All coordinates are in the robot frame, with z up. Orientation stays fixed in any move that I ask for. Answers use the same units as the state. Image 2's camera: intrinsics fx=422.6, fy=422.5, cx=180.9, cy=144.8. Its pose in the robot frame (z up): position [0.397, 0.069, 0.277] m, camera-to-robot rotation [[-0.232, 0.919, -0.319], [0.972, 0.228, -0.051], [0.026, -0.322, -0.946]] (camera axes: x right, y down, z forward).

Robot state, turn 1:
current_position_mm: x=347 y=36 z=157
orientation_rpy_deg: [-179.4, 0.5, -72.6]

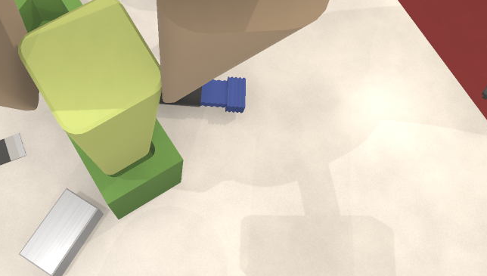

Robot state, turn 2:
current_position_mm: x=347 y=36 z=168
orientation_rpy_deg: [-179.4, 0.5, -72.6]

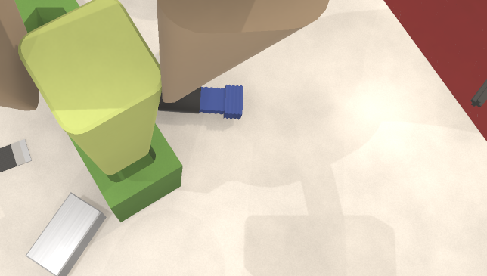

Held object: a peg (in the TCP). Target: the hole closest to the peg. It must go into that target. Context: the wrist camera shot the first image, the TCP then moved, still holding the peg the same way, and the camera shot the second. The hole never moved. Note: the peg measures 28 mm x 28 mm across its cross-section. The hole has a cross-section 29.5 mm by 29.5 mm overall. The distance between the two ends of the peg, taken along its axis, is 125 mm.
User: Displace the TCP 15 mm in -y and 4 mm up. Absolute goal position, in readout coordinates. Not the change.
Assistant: x=347 y=21 z=172
